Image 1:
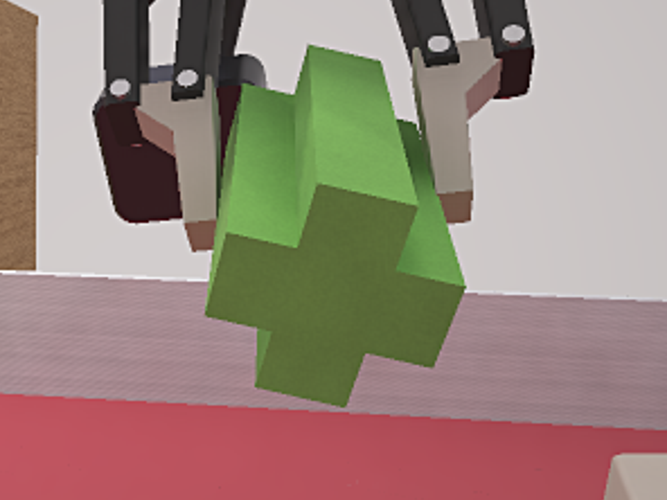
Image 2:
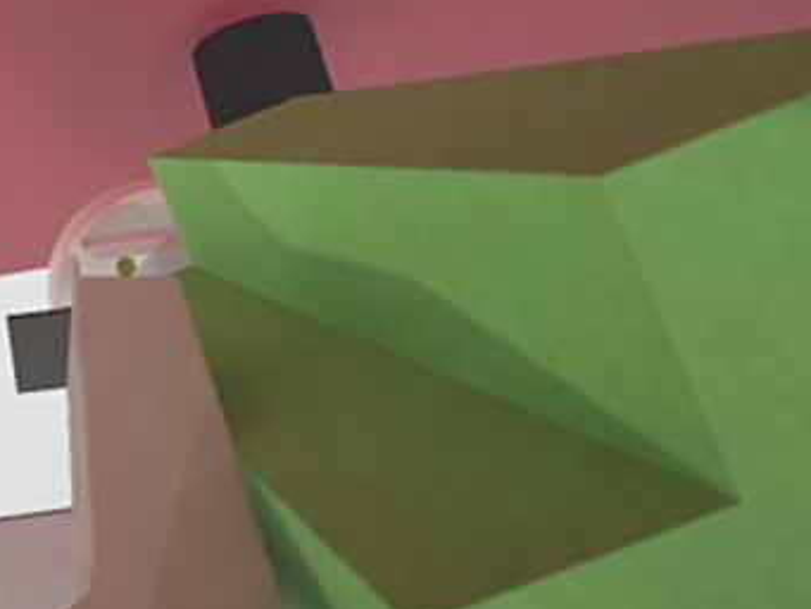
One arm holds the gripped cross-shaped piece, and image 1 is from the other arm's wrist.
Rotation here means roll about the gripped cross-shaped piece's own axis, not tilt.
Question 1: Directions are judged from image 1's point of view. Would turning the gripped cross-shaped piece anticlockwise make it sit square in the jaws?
Yes

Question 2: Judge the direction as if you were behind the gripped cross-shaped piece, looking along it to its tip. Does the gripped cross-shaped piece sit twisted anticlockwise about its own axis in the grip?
Yes

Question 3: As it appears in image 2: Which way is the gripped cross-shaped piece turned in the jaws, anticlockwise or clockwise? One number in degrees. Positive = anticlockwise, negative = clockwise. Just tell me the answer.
21
